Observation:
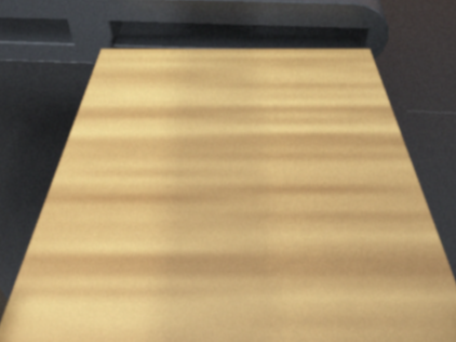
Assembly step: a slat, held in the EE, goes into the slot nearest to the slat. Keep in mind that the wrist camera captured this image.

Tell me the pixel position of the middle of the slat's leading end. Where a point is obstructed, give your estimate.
x=235, y=58

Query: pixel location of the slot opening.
x=237, y=37

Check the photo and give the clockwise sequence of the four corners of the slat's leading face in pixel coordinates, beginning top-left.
x=101, y=48, x=369, y=48, x=365, y=67, x=105, y=67

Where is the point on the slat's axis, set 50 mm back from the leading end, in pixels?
x=235, y=223

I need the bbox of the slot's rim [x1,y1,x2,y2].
[109, 21, 369, 53]

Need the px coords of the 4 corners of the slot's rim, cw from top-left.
x=109, y=21, x=369, y=29, x=363, y=53, x=114, y=45

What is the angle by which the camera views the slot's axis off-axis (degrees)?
37°

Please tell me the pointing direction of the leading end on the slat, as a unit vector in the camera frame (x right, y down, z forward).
[0.00, -0.64, 0.77]

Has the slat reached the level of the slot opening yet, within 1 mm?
no

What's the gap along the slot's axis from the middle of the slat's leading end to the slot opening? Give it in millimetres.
10.0 mm

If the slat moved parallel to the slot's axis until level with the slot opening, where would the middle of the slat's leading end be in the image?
x=237, y=35

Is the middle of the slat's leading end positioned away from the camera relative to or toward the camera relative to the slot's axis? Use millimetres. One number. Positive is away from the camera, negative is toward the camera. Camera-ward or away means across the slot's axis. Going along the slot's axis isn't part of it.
-0.7

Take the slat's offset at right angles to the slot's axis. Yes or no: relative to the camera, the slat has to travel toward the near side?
No

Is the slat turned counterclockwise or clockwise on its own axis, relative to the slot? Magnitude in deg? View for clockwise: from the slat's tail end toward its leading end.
0°

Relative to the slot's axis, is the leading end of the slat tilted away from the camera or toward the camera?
away

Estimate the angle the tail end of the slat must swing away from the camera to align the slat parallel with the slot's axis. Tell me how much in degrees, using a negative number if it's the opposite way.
3

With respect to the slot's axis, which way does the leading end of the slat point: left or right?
left
